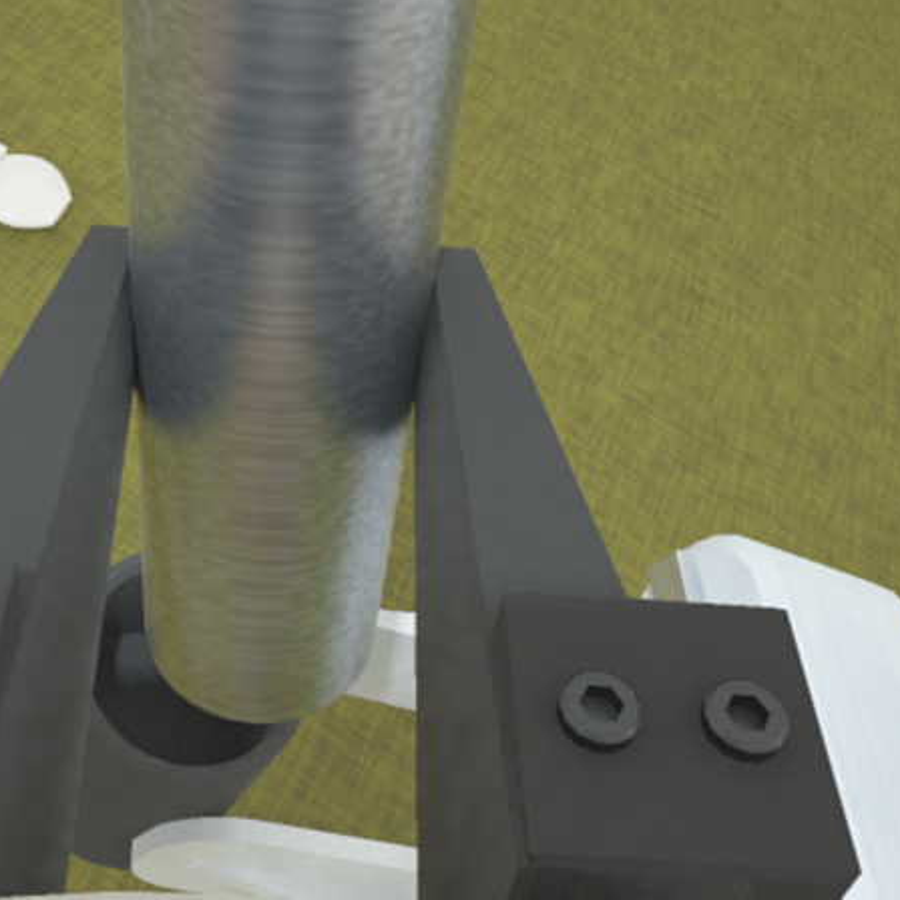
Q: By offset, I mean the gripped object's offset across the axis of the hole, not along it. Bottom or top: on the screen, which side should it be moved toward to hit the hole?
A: top

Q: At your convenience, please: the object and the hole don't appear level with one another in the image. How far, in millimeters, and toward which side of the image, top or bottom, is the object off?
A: Toward the bottom, 5 mm

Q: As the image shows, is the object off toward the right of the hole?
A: Yes

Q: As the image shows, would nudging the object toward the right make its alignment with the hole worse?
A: Yes

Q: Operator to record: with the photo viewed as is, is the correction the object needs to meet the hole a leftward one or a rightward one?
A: Leftward

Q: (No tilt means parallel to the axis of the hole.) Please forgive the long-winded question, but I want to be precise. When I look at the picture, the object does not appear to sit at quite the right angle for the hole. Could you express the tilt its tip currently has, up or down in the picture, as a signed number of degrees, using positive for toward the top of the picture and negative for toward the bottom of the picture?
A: -7.7°

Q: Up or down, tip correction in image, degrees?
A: Up 7.7°

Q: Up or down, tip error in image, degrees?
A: Down 7.7°

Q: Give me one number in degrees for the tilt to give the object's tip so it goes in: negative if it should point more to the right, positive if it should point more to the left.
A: +16.3°

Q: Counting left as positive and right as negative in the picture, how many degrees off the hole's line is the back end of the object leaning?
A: 16.3°

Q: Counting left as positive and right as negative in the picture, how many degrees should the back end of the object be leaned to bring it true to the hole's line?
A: -16.3°
